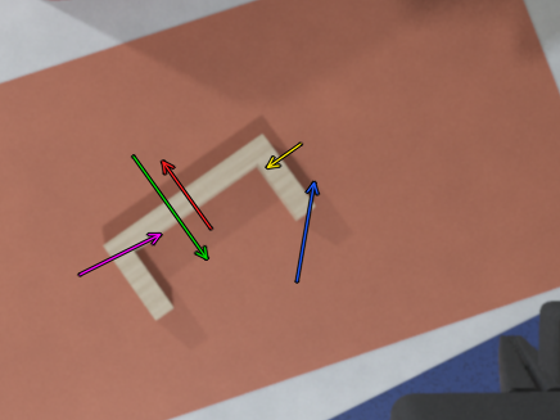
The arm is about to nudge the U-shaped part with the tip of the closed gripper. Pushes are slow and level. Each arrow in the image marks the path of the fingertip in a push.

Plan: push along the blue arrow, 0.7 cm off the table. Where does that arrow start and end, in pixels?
From (297, 281) to (314, 182)

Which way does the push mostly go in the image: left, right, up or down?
up

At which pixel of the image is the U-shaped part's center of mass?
(200, 214)

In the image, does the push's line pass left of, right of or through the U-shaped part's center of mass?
Right of it

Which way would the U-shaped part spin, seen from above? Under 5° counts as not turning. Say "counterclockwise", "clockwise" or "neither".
counterclockwise
